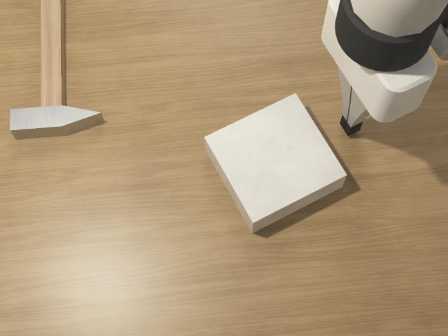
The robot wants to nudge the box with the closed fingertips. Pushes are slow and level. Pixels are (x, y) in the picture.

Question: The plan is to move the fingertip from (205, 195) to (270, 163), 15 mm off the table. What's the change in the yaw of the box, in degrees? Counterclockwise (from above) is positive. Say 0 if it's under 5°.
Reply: 0
